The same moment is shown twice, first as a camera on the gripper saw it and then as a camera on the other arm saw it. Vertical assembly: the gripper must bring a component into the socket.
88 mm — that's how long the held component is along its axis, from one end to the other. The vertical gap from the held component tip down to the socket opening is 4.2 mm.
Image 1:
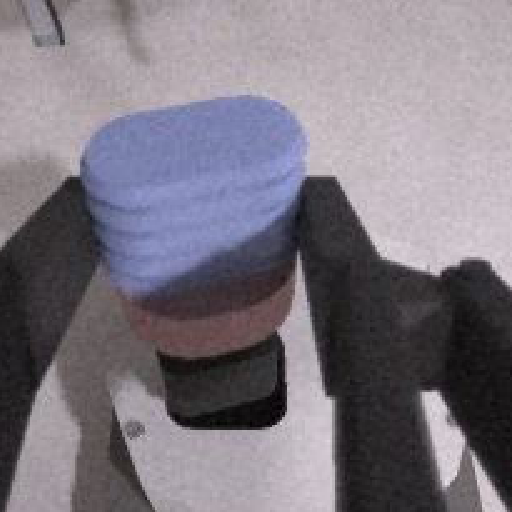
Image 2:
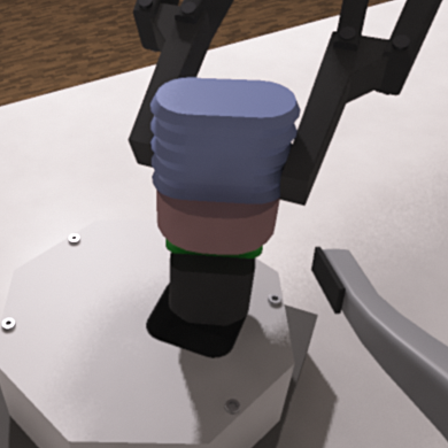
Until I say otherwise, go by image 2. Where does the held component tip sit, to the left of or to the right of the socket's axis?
right

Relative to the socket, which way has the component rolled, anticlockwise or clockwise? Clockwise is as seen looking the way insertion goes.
anticlockwise

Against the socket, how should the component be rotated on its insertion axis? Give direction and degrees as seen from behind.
Clockwise 17°

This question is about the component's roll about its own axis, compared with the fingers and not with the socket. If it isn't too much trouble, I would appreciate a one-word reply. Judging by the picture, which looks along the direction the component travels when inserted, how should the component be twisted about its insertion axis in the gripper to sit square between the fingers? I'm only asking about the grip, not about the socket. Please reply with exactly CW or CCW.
CW

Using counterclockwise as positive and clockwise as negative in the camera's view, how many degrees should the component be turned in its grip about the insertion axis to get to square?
-17°

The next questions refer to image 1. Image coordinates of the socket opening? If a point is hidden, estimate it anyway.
(226, 375)

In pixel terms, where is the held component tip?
(215, 378)

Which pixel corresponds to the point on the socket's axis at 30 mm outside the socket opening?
(221, 320)

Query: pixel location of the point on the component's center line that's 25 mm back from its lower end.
(210, 331)

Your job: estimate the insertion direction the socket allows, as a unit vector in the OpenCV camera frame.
[-0.04, 0.78, 0.63]

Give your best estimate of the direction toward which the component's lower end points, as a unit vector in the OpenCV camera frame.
[-0.04, 0.78, 0.63]

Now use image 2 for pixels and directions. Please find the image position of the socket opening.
(198, 315)

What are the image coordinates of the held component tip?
(208, 305)

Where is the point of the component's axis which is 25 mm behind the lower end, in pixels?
(212, 258)

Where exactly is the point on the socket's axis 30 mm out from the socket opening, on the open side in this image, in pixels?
(202, 259)

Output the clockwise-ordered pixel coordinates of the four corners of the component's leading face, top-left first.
(185, 285), (233, 288), (232, 326), (182, 322)

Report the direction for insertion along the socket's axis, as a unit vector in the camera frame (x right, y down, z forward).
[0.03, 0.71, 0.71]

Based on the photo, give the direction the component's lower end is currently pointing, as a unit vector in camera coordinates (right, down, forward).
[0.03, 0.70, 0.71]

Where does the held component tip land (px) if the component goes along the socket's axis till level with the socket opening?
(207, 312)

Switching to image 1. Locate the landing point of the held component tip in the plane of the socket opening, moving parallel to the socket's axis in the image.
(216, 384)

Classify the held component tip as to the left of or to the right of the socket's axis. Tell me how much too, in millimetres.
3.2 mm left

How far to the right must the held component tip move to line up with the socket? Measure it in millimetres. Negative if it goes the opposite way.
+3.2
